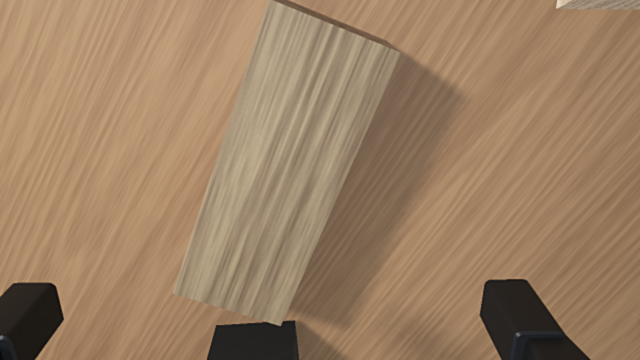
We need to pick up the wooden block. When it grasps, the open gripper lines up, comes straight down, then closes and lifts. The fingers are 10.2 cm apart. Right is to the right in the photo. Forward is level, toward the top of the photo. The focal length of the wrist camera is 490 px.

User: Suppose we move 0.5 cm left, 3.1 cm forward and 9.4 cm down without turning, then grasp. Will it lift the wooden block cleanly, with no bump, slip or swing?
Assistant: Yes.

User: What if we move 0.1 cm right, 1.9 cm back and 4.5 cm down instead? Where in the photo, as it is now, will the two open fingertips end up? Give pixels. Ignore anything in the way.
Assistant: (138, 268) and (435, 266)

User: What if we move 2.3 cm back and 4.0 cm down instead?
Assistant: (132, 286) and (434, 283)
